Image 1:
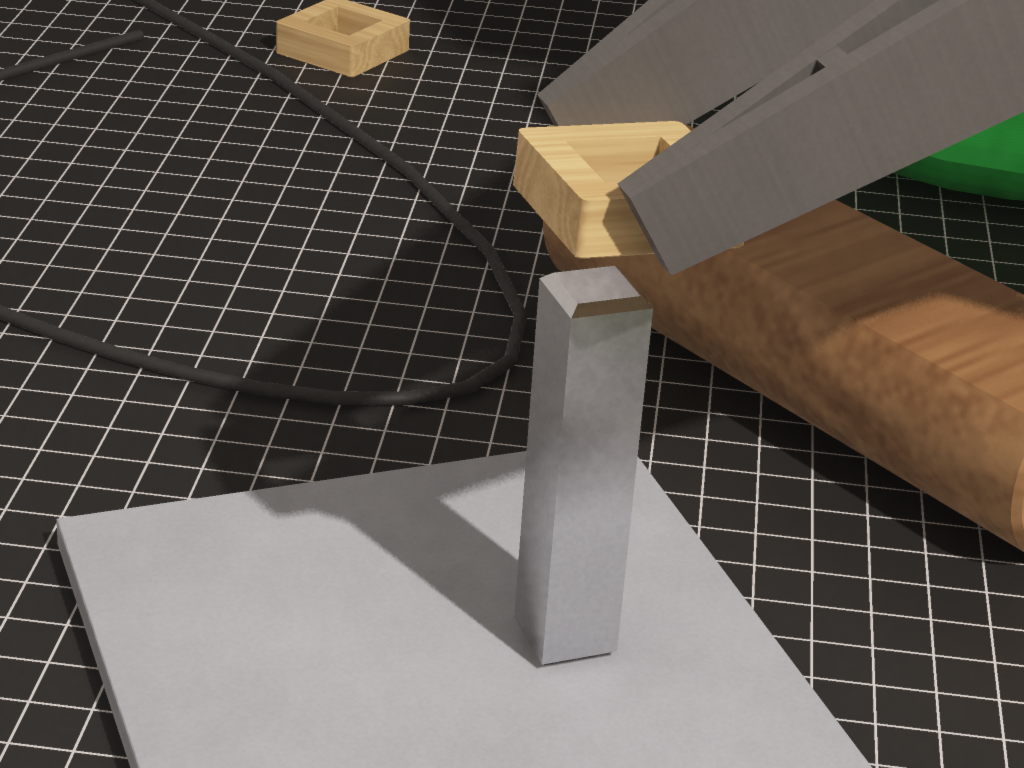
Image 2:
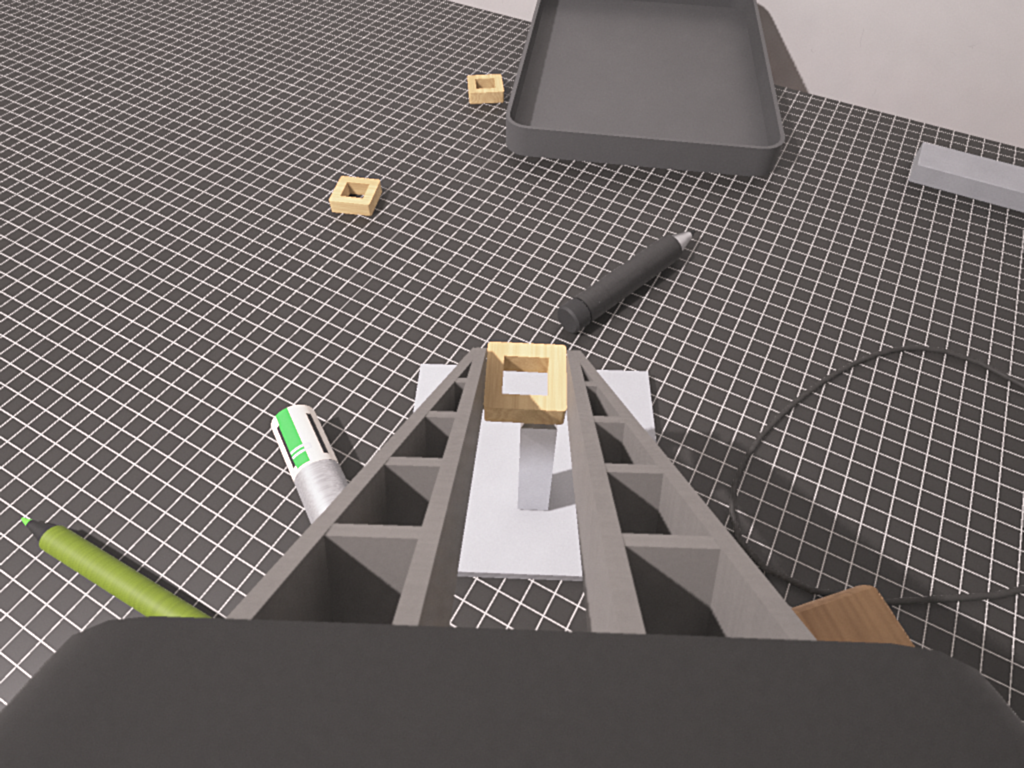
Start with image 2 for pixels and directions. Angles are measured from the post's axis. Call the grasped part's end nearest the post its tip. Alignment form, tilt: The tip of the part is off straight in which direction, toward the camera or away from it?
The tip is off straight by 3° away from the camera.

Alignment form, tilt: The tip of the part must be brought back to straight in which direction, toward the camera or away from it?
The tip must be brought back 3° toward the camera.

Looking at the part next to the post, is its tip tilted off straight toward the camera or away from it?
Its tip is tilted off away from the camera.

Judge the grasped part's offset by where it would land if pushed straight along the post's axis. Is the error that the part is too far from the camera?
No

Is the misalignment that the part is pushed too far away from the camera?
No

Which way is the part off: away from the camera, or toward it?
toward

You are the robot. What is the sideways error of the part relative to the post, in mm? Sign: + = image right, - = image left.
-4.8 mm
